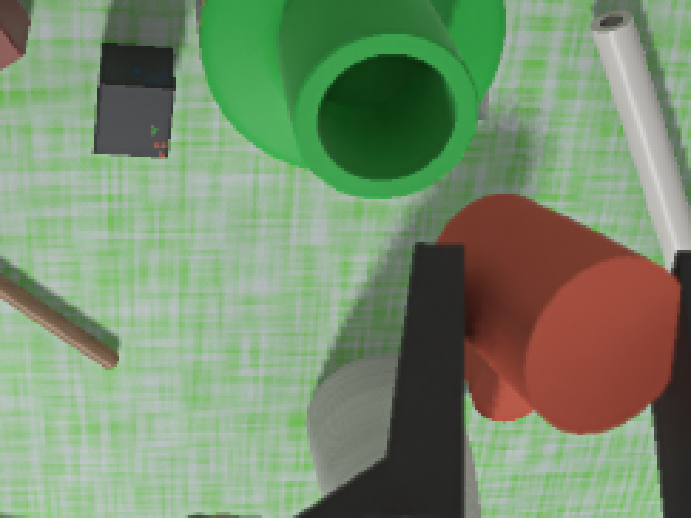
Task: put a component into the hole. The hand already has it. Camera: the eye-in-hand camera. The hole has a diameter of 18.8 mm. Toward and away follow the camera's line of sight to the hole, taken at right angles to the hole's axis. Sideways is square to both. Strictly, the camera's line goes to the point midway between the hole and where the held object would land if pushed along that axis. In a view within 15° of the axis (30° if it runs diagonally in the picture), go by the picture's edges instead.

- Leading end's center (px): (493, 261)
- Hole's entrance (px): (387, 118)
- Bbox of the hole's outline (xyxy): [317, 53, 456, 180]
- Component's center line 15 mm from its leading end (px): (562, 313)
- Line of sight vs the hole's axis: 28°
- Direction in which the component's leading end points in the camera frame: [-0.42, -0.40, 0.82]
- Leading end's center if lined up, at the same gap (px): (439, 254)
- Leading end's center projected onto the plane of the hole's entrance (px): (432, 126)
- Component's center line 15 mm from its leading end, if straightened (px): (527, 338)

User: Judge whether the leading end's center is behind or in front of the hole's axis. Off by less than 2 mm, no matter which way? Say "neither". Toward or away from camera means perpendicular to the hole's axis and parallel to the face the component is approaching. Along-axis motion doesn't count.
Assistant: Behind

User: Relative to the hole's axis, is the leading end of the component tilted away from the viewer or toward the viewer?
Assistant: Away

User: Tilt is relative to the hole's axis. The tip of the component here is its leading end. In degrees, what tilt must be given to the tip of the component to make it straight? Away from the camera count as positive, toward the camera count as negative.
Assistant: -3°

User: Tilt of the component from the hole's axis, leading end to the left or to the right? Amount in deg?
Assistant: 17° left

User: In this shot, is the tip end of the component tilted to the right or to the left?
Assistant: It's tilted to the left.
